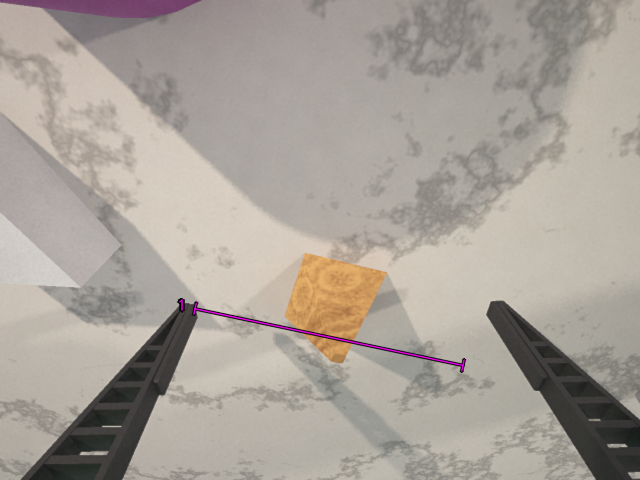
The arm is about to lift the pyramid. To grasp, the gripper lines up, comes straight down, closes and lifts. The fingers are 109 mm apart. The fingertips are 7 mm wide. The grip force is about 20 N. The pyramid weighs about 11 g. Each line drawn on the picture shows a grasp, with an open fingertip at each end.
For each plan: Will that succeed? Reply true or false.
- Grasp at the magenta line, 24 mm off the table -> true
